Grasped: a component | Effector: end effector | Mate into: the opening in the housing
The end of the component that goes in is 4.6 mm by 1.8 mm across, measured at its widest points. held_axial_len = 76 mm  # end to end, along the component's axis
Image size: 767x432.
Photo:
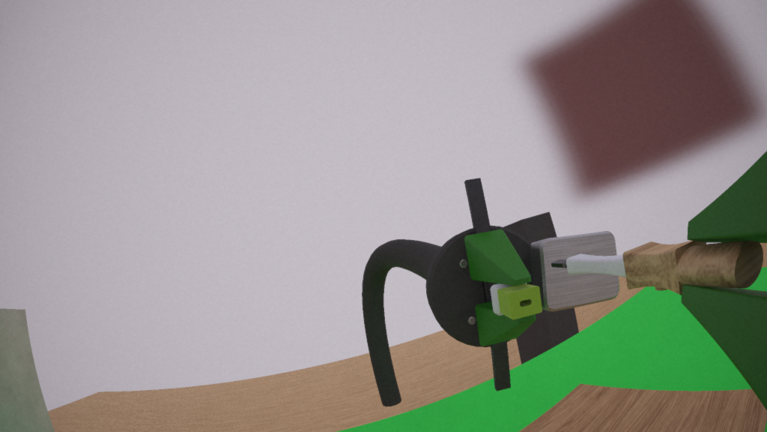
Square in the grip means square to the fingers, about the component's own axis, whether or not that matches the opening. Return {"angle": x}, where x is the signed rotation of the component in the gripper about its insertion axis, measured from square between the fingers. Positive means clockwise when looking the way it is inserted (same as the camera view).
{"angle": -18}
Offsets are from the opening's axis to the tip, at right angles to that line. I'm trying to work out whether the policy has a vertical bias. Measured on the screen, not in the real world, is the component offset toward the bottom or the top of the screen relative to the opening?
Top
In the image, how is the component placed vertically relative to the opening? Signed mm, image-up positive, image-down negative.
+16.4 mm
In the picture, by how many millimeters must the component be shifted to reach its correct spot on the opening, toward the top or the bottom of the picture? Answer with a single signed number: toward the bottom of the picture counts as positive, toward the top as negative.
+16.4 mm
